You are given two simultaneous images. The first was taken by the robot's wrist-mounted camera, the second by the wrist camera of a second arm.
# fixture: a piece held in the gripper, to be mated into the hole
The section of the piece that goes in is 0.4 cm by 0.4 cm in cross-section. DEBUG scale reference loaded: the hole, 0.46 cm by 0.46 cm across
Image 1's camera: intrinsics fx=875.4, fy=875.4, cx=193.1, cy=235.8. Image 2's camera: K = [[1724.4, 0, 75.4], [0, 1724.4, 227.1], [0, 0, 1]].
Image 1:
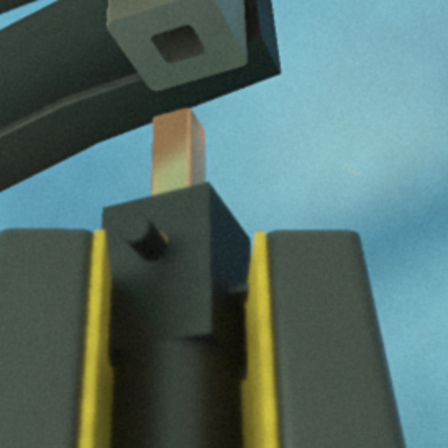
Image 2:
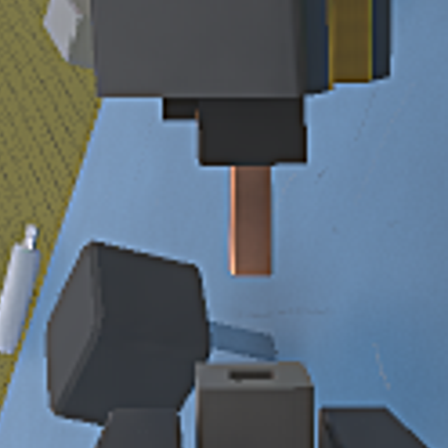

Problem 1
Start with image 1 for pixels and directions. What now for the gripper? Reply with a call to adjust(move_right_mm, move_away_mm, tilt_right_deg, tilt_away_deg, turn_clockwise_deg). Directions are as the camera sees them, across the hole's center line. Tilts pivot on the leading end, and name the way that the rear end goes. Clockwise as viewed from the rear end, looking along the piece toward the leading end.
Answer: adjust(0.0, 0.1, 0, 0, 0)
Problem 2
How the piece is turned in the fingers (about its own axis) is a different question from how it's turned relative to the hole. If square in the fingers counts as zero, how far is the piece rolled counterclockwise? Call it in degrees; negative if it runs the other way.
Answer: +24
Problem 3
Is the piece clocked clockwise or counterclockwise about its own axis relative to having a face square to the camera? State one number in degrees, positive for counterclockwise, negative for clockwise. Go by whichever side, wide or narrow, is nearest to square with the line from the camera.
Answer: +24
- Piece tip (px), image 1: (179, 123)
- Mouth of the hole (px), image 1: (178, 44)
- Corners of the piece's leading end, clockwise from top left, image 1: (151, 117), (190, 106), (206, 130), (168, 140)
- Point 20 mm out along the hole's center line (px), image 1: (179, 209)
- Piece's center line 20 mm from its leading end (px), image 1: (178, 312)
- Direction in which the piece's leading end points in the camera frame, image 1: [0.00, -0.86, 0.52]
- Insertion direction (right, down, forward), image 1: [-0.01, -0.86, 0.52]
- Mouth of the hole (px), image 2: (252, 374)
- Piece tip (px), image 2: (251, 273)
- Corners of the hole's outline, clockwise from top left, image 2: (228, 370), (273, 369), (277, 379), (230, 380)
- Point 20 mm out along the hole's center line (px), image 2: (250, 175)
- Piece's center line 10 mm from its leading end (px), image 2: (250, 172)
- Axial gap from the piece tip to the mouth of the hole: 10.2 mm
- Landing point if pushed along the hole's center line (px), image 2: (251, 374)
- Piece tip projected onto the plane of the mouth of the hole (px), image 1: (179, 44)
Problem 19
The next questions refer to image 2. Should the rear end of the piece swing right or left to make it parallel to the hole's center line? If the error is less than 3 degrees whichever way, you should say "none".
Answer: none
